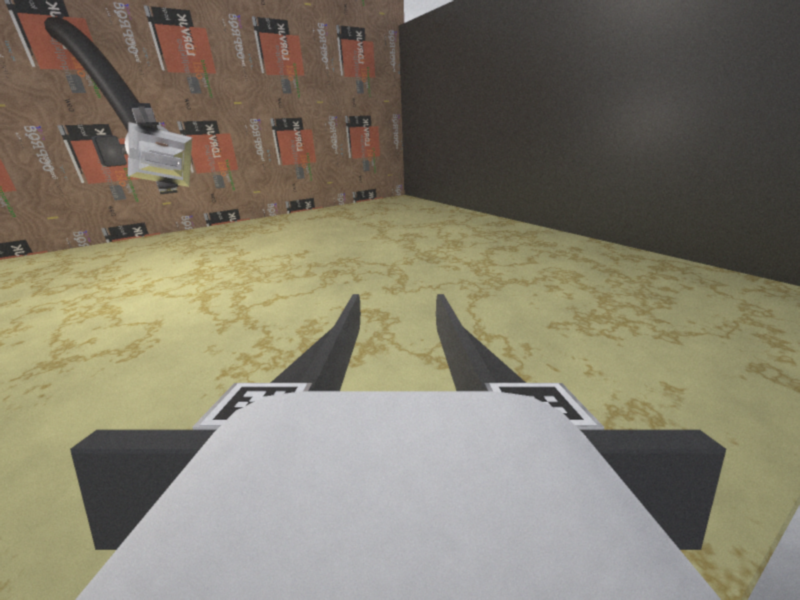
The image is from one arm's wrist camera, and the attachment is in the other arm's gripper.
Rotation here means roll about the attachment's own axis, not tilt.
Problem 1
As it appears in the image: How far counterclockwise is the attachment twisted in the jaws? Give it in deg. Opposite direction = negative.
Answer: -18
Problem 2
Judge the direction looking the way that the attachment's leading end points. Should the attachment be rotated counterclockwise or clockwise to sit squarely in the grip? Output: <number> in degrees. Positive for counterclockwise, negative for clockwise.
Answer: -18
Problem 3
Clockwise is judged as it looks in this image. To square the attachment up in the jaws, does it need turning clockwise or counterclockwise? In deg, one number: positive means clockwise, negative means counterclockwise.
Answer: -18
